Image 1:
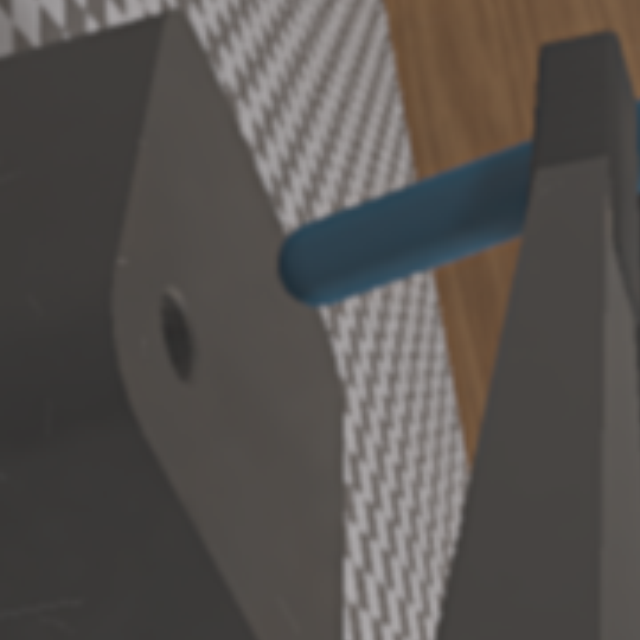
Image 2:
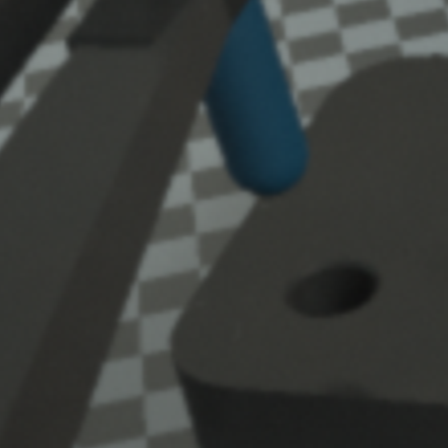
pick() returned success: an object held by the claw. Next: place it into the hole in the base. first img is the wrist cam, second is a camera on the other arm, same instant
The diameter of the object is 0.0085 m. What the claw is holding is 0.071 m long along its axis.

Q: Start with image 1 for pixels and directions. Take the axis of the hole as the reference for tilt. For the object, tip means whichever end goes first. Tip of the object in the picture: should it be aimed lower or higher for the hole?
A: higher

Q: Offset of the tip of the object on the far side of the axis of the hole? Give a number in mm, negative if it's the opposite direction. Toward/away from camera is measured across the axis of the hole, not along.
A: -2.1

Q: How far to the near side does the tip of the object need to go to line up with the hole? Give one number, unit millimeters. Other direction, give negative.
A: -2.1

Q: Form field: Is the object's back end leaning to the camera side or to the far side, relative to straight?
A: The back end leans 3.2° to the camera side.

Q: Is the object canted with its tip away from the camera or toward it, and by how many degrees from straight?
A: Tip away from the camera, 3.2°
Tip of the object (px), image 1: (281, 277)
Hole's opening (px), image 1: (180, 336)
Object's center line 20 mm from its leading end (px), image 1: (471, 207)
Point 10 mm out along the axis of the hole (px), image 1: (277, 309)
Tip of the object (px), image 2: (278, 189)
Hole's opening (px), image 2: (332, 287)
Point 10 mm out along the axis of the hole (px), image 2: (313, 205)
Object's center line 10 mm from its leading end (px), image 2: (248, 102)
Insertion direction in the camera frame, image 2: [0.11, 0.82, 0.56]
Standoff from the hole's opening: 11.6 mm
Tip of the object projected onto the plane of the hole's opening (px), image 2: (300, 285)
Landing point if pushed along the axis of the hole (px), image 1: (167, 308)
